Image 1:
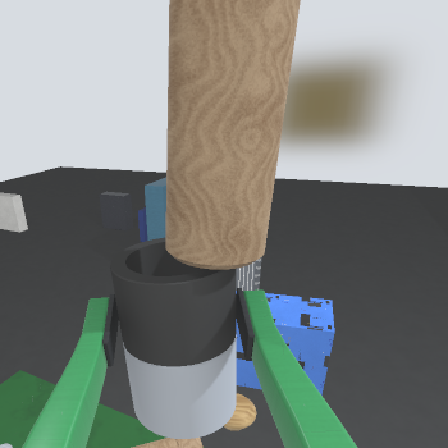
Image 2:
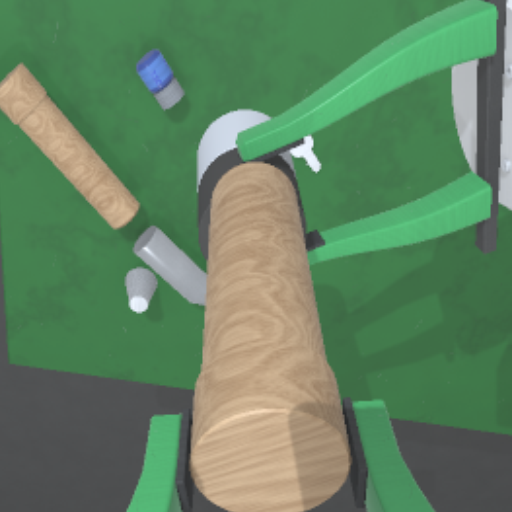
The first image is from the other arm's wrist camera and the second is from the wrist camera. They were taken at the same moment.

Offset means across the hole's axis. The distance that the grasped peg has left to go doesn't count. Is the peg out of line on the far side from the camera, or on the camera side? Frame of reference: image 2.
On the camera side, 14 mm.
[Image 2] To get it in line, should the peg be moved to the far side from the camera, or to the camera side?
To the far side from the camera, 14 mm.
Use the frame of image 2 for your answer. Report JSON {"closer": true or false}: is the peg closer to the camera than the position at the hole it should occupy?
{"closer": true}
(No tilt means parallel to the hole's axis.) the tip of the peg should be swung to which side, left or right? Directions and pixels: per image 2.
left
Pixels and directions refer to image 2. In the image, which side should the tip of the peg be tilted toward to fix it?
Left
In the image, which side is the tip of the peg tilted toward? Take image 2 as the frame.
Right
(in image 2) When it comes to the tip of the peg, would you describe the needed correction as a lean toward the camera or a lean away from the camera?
Toward
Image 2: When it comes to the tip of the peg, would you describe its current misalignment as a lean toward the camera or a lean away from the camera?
Away
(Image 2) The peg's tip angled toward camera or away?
away
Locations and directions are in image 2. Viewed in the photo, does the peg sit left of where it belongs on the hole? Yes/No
No
